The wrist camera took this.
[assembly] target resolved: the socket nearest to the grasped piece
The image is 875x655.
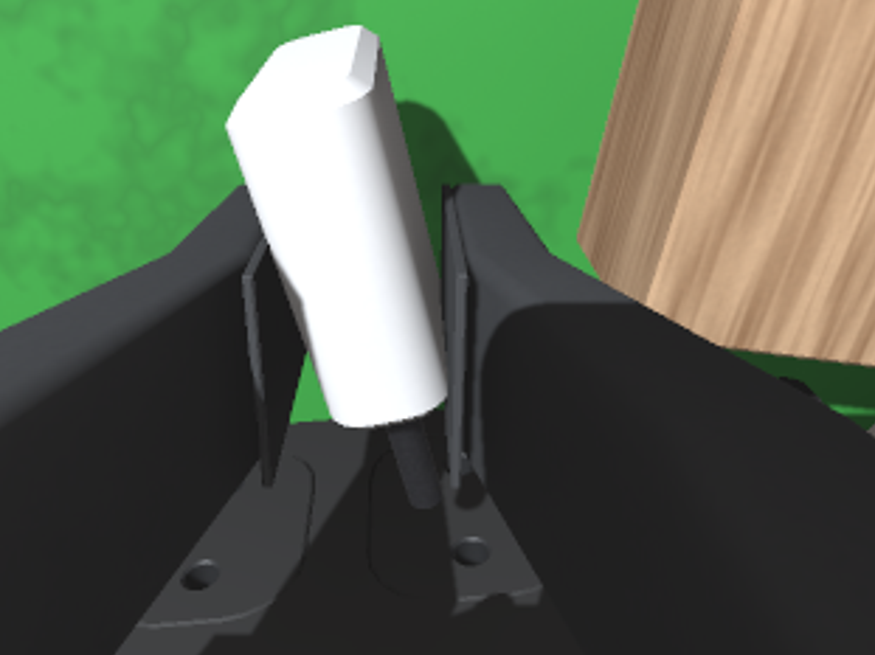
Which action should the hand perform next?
Tilt the grasped piece's rear end 8.1 degrees right and 2.6 degrees away from the camera, pivoting on its tip. Move the grasped piece 5 mm right and 3 mm away from the camera. Then guide it straight in.

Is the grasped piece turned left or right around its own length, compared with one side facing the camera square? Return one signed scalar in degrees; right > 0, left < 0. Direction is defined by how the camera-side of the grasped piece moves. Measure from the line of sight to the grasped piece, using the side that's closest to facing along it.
-9.0
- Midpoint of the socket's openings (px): x=464, y=504
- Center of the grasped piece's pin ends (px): x=424, y=450
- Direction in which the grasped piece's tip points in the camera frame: [0.24, 0.85, 0.47]
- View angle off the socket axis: 48.8 degrees
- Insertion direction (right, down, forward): [0.10, 0.90, 0.43]
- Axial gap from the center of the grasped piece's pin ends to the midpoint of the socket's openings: 13 mm
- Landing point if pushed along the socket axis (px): x=432, y=520
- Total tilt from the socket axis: 8.6 degrees
